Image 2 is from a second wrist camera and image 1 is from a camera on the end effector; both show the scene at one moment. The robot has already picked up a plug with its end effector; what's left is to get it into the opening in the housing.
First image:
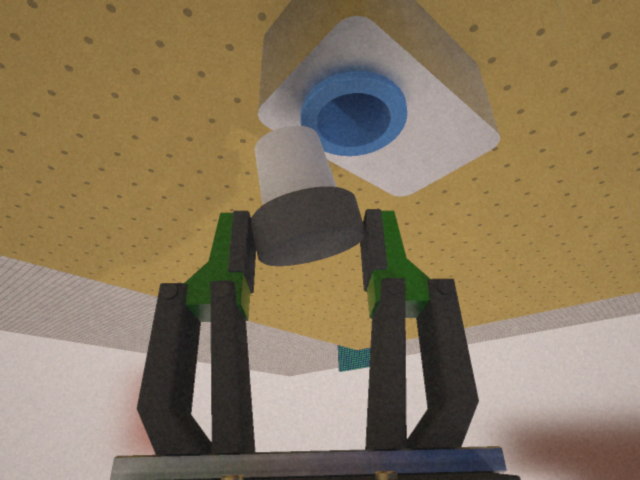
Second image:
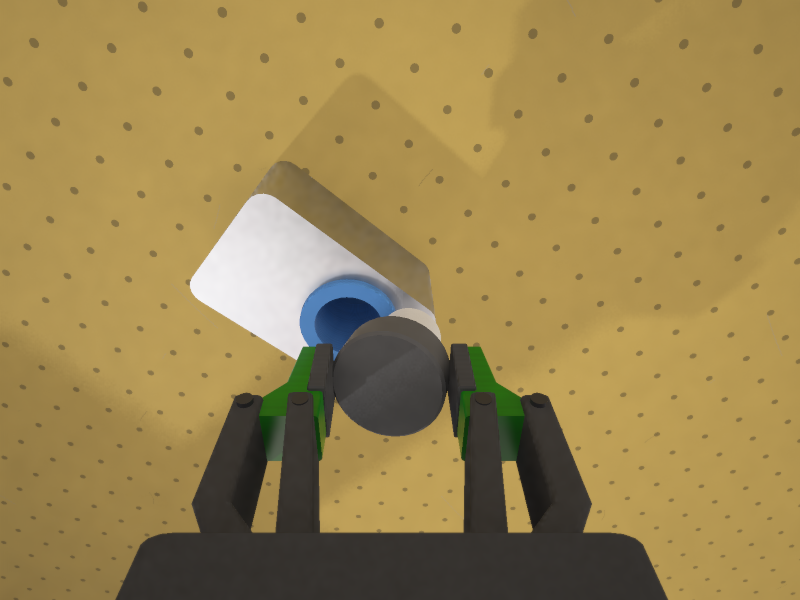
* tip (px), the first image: [287, 144]
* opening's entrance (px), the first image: [353, 122]
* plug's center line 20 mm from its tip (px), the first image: [299, 194]
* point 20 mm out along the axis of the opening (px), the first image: [357, 164]
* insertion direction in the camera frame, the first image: [-0.02, -0.88, 0.47]
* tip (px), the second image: [410, 336]
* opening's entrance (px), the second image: [348, 326]
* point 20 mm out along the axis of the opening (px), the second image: [344, 356]
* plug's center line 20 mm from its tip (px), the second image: [399, 358]
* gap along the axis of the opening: 9 mm
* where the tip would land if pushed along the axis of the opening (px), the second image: [409, 323]
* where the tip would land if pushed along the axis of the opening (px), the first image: [287, 125]

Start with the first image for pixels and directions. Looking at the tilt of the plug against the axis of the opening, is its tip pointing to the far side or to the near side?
near side

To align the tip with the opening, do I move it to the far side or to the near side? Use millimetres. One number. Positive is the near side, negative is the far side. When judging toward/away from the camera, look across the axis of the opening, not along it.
1

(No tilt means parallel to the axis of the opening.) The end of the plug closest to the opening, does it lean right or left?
It leans left.

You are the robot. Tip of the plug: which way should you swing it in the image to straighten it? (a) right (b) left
a
